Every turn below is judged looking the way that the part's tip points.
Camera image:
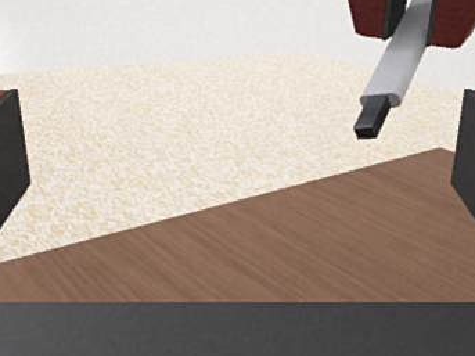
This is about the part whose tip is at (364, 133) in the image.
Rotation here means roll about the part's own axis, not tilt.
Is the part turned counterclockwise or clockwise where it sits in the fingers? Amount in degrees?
Clockwise, 18.9°

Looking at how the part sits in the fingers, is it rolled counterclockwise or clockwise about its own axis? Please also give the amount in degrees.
Clockwise, 18.9°

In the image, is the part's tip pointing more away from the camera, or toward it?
Toward
